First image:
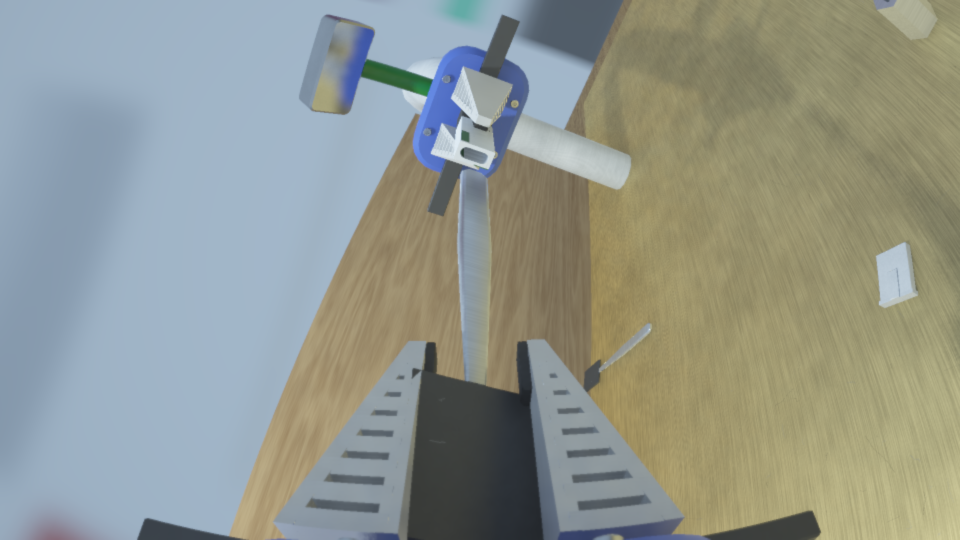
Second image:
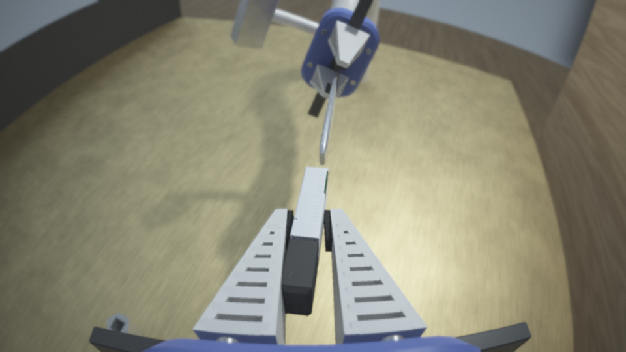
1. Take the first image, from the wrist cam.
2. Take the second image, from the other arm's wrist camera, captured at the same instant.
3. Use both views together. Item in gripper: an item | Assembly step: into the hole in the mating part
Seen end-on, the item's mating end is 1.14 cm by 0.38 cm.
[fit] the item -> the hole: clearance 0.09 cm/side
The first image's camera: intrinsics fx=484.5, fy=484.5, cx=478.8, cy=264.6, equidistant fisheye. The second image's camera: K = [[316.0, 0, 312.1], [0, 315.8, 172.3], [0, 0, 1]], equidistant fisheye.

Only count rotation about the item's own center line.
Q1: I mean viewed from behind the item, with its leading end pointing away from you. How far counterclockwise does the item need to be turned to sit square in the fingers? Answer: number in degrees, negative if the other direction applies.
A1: 21.4

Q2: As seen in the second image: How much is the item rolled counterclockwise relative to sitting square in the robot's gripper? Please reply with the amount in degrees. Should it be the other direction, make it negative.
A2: 21.4

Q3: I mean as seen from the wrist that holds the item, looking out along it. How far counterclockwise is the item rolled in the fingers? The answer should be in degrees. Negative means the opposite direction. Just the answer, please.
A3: -21.4
